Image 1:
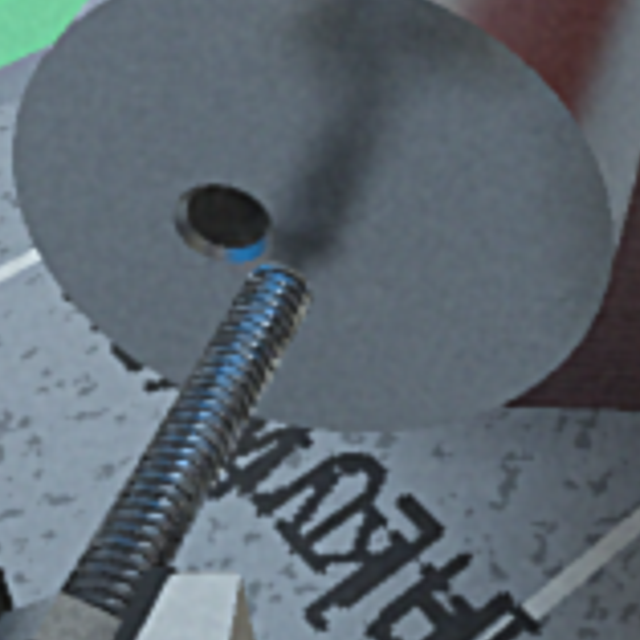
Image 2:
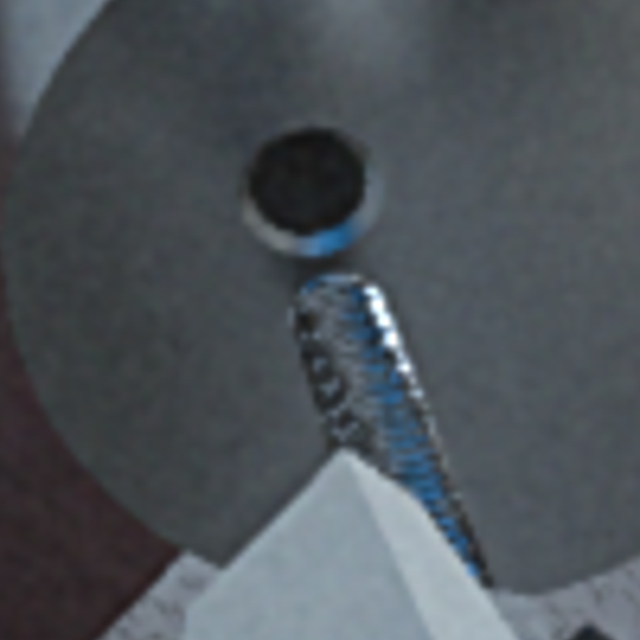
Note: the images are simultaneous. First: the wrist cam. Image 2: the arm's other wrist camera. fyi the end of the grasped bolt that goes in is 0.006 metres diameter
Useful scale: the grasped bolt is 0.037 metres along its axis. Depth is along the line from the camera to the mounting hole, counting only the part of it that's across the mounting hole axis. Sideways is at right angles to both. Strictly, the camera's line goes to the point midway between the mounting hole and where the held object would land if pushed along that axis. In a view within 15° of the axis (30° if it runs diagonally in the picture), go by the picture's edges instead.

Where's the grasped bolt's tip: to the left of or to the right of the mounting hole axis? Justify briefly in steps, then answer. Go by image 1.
Tip at (281,287), mounting hole at (223,224)
Gap along the axis ≈ 2.6 mm
Pushed straight in, it lands at (292,265)
Its miss has a component of 80.7 px right
Scale that way ≈ 11.84 px/mm
Offset = 80.7 / 11.84 = 6.8 mm
Answer: right

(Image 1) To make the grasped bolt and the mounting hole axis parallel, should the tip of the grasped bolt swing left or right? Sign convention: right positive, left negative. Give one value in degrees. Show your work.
Tip at (281,287)
30 mm back along its center line: (99,608)
If it were straight, that would be at (122,610)
The difference has a component of 21.7 px left
At about 14.73 px/mm, that's 21.7 / 14.73 = 1.5 mm
Its rear end leans asin(1.5 / 30) = 3° that way, so its tip points right
Answer: -3
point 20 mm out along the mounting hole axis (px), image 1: (117,413)
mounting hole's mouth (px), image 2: (310,191)
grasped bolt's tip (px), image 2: (338,314)
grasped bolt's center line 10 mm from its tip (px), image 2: (370,407)
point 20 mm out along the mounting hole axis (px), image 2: (388,383)
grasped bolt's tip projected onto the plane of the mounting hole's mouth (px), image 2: (329,290)
